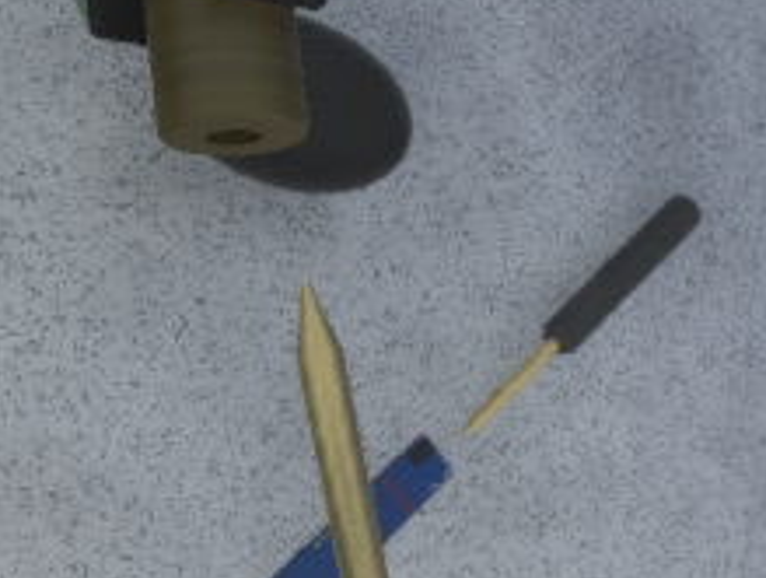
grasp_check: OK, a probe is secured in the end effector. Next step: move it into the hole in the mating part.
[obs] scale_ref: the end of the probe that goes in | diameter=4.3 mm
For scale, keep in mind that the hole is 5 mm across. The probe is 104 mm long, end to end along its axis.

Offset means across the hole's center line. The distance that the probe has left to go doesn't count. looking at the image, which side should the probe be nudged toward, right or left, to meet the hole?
left

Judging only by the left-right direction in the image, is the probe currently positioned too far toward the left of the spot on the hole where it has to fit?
No

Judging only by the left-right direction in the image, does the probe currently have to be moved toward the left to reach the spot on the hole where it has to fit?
Yes

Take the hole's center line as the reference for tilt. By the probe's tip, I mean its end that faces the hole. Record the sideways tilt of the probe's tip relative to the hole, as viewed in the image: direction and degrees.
Left, 5.6°

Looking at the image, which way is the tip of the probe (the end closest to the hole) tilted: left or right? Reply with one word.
left

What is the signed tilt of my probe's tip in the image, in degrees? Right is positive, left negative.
-5.6°

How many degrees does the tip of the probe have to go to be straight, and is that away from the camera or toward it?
6.6°, away from the camera
